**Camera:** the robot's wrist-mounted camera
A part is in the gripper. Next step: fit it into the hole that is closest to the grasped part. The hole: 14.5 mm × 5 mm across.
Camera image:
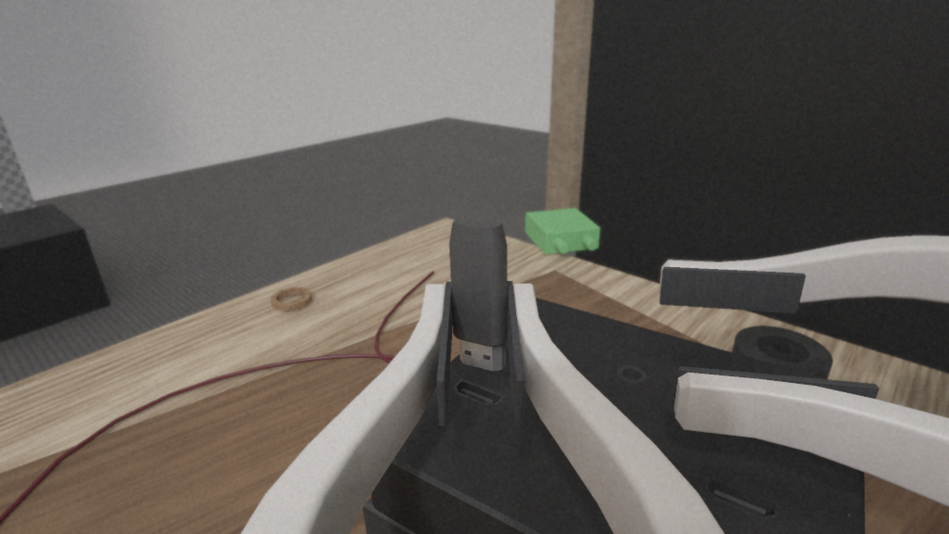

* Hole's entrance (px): x=476, y=393
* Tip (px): x=481, y=364
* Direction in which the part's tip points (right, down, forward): [0.03, 0.94, 0.34]
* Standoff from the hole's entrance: 11 mm
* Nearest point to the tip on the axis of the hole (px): x=476, y=362
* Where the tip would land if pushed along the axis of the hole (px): x=481, y=394
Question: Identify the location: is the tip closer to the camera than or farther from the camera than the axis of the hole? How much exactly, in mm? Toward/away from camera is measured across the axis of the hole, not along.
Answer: Closer, 1 mm
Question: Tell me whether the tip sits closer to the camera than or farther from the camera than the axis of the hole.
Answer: Closer
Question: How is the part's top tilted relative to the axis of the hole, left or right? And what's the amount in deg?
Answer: Left, 1°
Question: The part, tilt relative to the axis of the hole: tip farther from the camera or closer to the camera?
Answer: Closer
